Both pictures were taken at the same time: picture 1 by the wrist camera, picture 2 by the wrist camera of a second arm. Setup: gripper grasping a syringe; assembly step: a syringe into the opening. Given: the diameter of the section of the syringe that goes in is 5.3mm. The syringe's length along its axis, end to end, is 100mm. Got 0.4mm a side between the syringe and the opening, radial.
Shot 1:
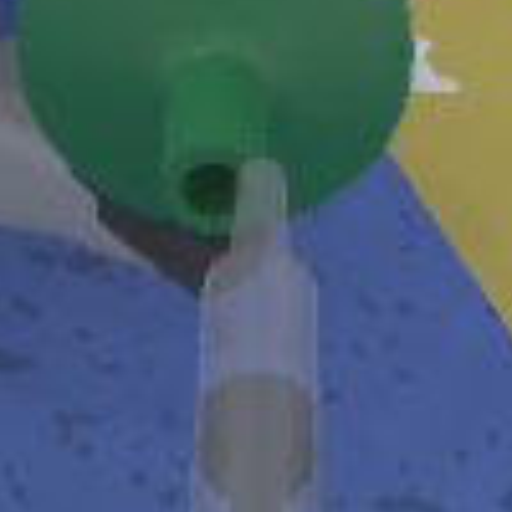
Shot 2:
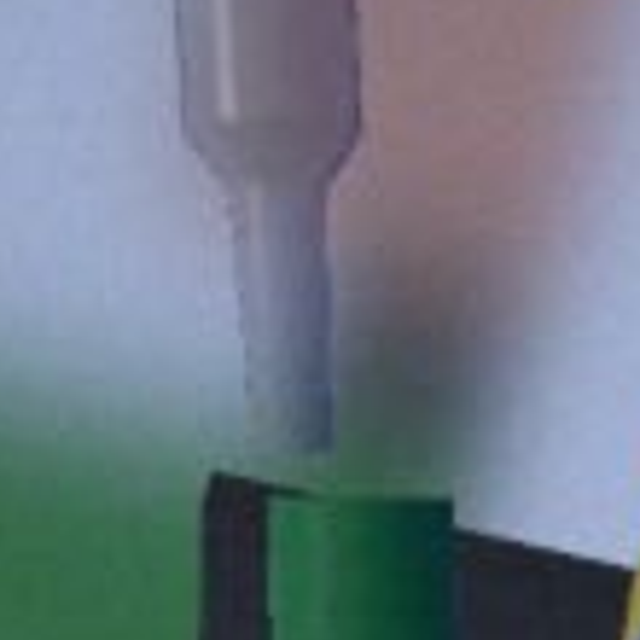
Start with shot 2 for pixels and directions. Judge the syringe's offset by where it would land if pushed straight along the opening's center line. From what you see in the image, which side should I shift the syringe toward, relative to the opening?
The right
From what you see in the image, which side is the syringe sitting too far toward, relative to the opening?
The left
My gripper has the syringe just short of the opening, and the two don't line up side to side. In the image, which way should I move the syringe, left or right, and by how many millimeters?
Right, 3.7 mm
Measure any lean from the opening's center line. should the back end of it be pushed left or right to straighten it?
right
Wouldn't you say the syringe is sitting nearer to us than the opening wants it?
No
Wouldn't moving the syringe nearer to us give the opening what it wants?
Yes
